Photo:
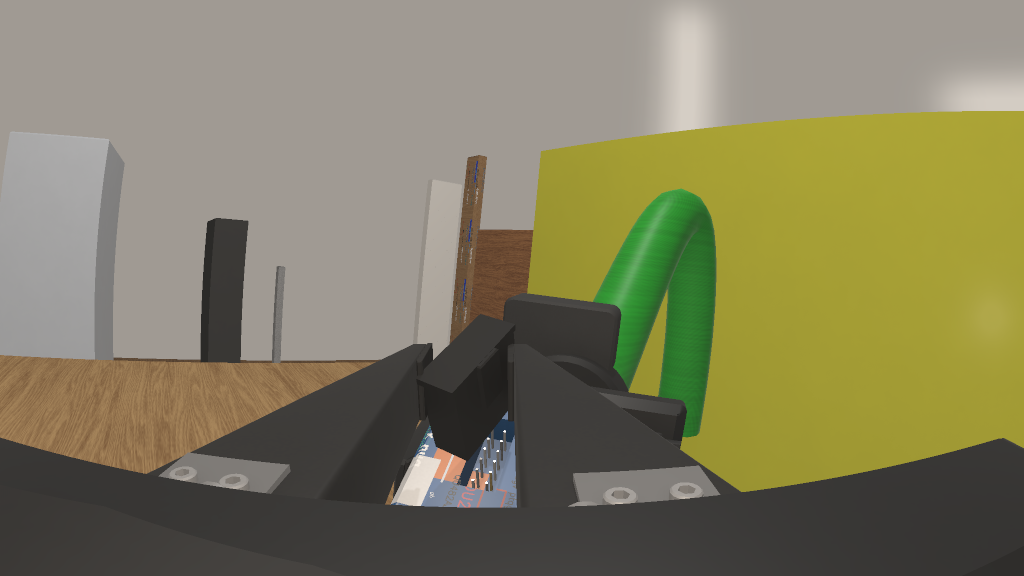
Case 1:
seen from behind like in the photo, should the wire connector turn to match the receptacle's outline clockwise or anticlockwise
anticlockwise

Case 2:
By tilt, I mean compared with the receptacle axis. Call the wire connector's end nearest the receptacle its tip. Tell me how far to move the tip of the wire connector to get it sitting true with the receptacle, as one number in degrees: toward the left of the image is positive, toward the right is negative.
4°

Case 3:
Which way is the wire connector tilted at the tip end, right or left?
Right

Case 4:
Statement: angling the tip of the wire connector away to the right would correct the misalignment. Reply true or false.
false

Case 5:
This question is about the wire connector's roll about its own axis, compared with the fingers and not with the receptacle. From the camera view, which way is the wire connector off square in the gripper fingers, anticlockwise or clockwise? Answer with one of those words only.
clockwise

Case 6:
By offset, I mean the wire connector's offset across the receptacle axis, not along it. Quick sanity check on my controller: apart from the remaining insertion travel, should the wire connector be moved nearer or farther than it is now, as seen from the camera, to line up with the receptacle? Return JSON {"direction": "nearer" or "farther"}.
{"direction": "nearer"}

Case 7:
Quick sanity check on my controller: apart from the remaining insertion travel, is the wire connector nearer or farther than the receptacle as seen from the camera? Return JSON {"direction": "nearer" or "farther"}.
{"direction": "farther"}

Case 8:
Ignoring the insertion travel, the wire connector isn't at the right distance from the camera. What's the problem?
It's too far from the camera.

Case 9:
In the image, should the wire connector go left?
No

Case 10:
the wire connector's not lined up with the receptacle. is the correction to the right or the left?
to the right
